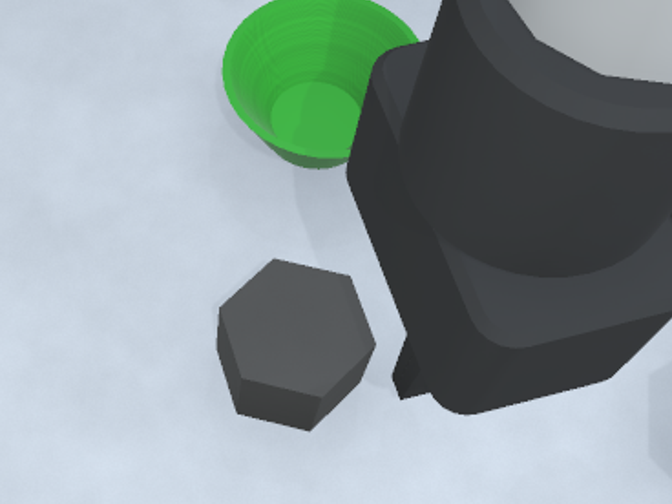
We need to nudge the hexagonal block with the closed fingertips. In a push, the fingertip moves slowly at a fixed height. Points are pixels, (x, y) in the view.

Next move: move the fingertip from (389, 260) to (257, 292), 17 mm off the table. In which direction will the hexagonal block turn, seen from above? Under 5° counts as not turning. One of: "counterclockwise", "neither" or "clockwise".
counterclockwise
